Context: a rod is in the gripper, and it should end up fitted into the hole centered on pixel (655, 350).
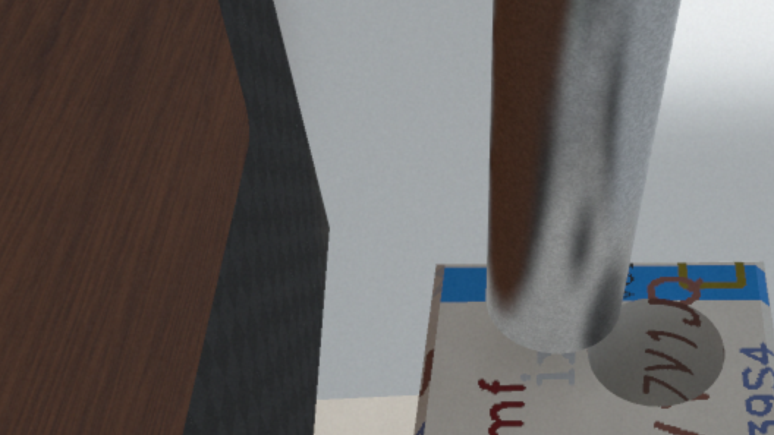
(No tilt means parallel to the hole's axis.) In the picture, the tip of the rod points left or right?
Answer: left

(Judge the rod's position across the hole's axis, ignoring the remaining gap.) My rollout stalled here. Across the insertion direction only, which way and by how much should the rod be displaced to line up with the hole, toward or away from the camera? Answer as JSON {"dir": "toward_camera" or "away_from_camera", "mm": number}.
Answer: {"dir": "toward_camera", "mm": 4}

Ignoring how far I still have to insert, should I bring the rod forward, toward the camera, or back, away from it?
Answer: I should bring it forward.

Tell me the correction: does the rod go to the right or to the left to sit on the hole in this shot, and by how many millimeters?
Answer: To the right, 11 millimeters
